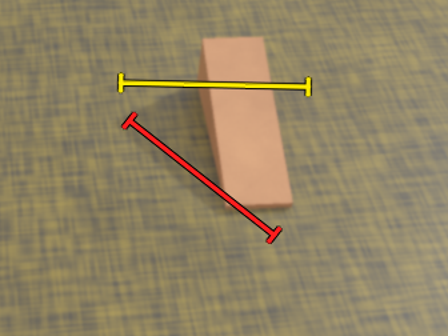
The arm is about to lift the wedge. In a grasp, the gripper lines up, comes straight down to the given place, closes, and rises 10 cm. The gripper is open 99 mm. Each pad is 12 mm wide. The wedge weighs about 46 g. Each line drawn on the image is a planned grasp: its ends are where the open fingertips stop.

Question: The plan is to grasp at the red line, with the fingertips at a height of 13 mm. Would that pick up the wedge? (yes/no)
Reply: no
